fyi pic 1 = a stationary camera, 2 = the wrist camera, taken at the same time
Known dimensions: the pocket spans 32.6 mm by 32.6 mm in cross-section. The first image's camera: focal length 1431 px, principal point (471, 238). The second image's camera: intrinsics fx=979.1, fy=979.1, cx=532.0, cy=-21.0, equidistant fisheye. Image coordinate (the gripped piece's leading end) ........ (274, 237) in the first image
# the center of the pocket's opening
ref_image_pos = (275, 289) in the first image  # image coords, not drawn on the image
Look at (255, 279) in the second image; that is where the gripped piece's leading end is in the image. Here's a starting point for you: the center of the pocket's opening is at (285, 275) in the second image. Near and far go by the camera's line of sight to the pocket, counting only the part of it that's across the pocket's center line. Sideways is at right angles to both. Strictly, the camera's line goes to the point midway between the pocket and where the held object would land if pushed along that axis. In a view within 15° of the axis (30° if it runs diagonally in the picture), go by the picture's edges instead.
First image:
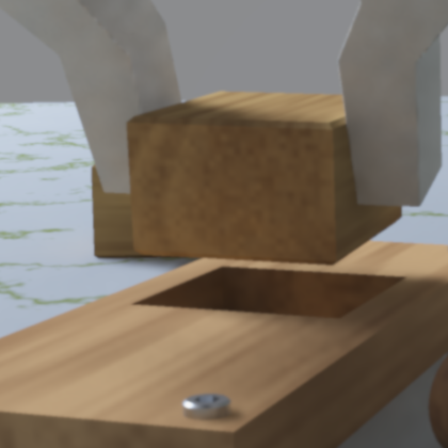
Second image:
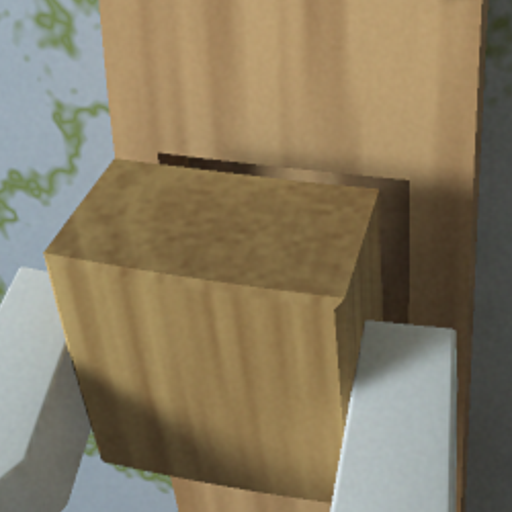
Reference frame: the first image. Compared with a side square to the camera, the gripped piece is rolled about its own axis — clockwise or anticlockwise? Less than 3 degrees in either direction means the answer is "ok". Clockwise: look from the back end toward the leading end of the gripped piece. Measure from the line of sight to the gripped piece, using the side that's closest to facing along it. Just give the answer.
clockwise
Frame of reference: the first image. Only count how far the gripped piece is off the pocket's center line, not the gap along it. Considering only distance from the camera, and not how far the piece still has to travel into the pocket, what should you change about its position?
Move it closer to the camera
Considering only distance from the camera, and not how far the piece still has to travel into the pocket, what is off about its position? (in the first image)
It is too far from the camera
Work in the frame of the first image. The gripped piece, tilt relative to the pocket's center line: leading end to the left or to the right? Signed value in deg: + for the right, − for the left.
1.3
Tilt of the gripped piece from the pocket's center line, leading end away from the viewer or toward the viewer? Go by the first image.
away
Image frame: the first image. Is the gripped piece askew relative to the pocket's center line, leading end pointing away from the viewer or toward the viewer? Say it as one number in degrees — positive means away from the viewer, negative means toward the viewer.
3.3
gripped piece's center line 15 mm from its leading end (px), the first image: (271, 143)
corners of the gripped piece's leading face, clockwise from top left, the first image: (142, 254), (225, 214), (395, 222), (332, 265)
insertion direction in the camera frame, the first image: [-0.01, 0.99, 0.16]
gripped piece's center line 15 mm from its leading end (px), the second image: (219, 361)
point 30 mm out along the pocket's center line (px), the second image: (217, 430)
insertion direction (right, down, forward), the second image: [0.04, -0.30, 0.95]
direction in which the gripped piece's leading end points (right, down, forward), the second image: [0.04, -0.36, 0.93]
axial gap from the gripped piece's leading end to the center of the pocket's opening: 7.4 mm
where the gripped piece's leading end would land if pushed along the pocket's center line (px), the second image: (271, 247)
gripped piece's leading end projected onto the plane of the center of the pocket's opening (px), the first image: (275, 284)
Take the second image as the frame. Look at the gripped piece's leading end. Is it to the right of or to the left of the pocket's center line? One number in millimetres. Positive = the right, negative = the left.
-3.3
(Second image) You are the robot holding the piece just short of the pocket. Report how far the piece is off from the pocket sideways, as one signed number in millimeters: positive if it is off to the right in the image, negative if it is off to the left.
-3.3 mm
